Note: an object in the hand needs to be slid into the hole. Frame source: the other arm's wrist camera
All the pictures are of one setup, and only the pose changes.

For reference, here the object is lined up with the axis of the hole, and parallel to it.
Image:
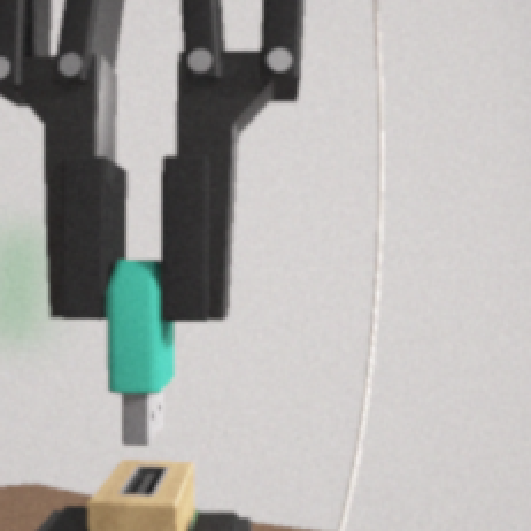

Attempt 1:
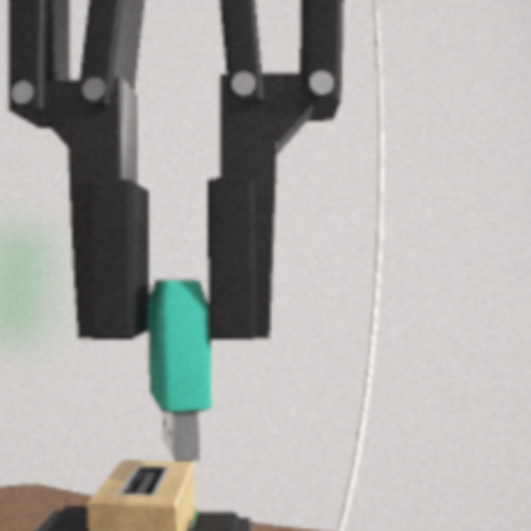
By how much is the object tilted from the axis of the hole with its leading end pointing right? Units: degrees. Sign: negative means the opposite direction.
+1
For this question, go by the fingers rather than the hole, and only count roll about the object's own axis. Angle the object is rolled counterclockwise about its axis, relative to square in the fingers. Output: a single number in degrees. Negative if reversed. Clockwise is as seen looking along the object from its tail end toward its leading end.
+16
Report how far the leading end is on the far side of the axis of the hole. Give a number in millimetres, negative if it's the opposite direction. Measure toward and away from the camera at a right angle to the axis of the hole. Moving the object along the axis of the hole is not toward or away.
+2.2
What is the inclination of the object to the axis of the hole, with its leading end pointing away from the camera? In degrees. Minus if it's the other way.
0
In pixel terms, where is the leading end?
(180, 450)
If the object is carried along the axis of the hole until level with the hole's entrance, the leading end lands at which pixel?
(180, 476)

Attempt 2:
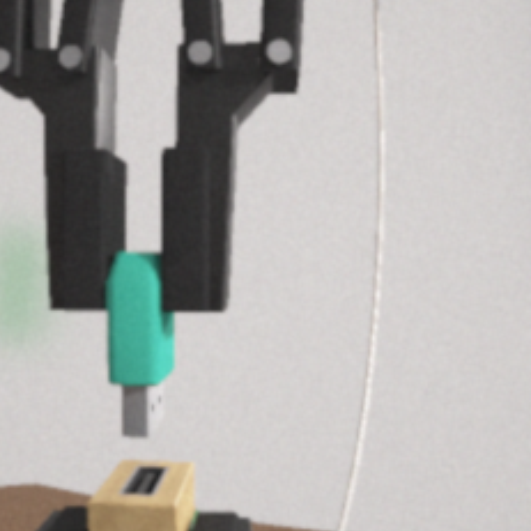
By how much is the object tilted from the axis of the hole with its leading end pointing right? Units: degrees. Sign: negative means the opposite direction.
0
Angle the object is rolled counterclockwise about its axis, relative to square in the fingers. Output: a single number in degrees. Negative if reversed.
0
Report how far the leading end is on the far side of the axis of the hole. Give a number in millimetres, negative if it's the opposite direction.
+0.2
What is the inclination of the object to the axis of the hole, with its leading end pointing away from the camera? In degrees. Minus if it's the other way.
0
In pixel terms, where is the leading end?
(144, 426)
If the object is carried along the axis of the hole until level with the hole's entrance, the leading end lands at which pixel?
(145, 479)

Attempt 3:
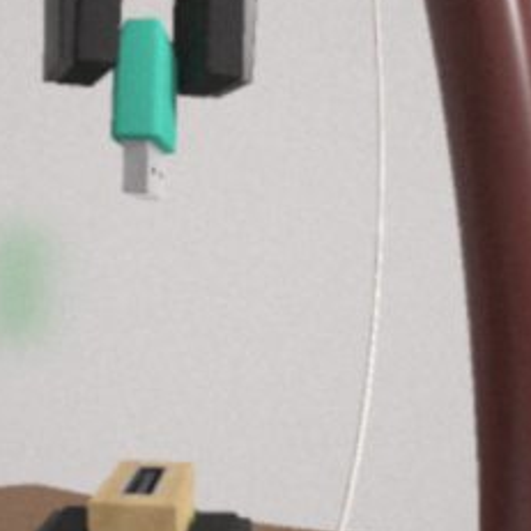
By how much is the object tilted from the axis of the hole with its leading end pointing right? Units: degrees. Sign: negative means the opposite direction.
0
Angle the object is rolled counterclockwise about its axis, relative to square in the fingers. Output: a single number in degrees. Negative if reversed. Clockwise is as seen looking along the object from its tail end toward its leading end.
-29
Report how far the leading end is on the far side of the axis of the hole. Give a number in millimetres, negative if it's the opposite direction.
+2.6
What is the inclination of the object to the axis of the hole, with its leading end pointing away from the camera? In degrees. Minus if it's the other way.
0
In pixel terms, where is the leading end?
(144, 197)
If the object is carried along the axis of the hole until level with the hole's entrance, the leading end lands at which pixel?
(146, 476)

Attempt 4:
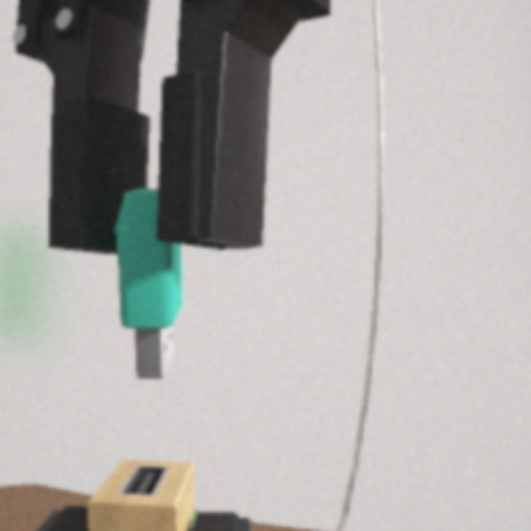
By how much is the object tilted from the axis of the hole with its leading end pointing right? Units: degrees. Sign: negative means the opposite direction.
+2
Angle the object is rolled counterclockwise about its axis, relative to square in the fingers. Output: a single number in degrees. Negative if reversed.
+31
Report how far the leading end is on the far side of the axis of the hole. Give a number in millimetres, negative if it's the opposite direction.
+2.2
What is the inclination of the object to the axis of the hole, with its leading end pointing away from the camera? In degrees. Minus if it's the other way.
+8
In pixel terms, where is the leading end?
(155, 365)
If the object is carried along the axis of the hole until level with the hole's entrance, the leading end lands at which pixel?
(157, 476)
